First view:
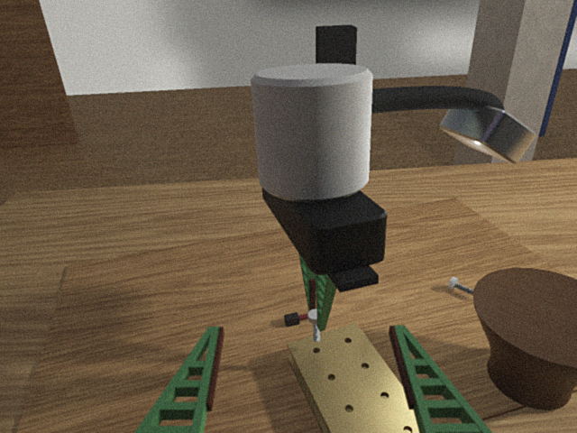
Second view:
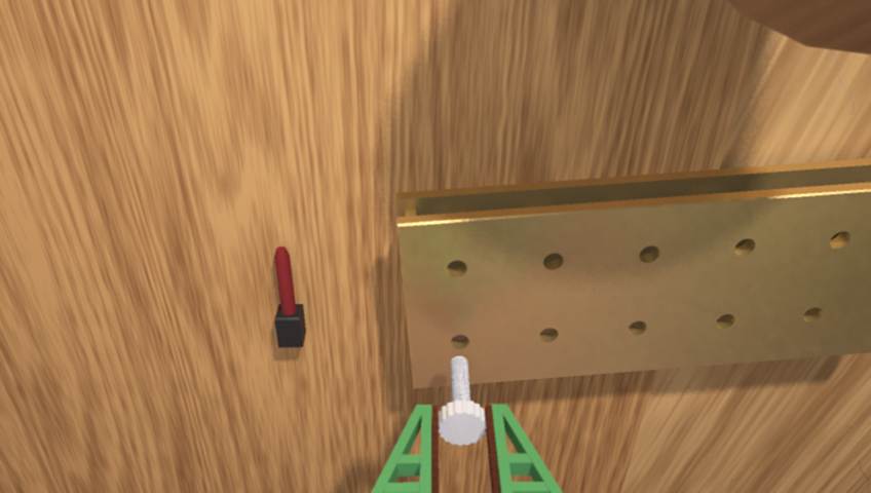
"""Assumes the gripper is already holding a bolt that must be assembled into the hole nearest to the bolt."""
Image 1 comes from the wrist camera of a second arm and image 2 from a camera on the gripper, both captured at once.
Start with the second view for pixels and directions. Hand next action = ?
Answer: Swing the bolt's tail end 3° right, pivoting on its tip. Shift the bolt 1.0 mm right and 0.9 mm away from the camera. Then slide it straight in.
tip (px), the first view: (316, 339)
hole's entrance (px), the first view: (316, 350)
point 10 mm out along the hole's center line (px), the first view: (316, 340)
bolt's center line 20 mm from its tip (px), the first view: (316, 318)
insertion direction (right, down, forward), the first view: [0.04, 0.87, 0.49]
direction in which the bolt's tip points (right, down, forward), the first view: [0.05, 0.90, 0.44]
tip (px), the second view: (458, 362)
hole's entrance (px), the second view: (460, 342)
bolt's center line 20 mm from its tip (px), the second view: (461, 417)
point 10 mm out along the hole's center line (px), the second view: (463, 366)
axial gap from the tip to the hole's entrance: 9.3 mm
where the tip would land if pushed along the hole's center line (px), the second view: (456, 340)
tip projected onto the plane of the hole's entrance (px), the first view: (316, 348)
